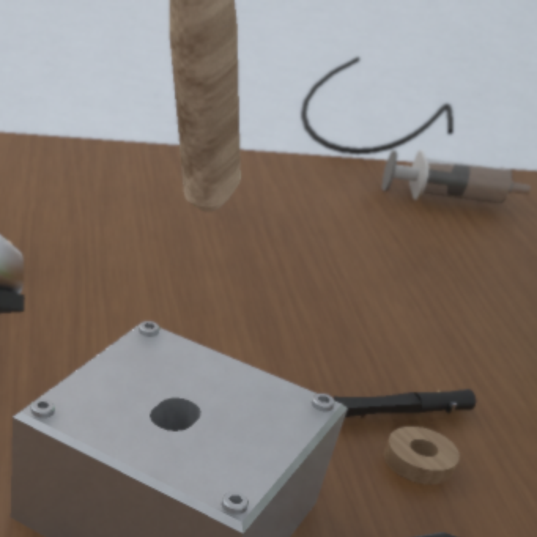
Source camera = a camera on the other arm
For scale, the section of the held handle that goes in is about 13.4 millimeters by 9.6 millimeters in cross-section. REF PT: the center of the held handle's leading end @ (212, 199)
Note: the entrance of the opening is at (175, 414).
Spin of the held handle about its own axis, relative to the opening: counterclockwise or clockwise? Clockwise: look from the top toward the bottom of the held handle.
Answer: clockwise
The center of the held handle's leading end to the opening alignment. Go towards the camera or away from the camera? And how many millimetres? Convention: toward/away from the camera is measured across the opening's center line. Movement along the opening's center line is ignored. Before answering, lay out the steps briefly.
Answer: Bottom at (212, 199), opening at (175, 414)
Gap along the axis ≈ 58.7 mm
Pushed straight in, it lands at (175, 414)
Its miss has a component of 0.1 px towards the camera
Scale that way ≈ 2.25 px/mm
Offset = 0.1 / 2.25 = 0.0 mm
Final answer: 0.0 mm
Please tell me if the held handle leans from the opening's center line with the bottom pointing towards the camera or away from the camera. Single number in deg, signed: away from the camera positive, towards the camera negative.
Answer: +21
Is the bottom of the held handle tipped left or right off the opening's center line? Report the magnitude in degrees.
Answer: right, 10°
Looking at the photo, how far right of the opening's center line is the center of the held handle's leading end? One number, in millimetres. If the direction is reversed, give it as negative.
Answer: 0.0
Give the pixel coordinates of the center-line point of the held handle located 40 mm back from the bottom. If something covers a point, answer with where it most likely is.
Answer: (203, 26)
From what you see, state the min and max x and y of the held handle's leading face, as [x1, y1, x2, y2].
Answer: [196, 187, 229, 211]
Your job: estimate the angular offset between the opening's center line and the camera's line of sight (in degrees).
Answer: 54°
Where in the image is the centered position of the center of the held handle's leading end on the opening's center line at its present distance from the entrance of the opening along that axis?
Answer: (212, 199)
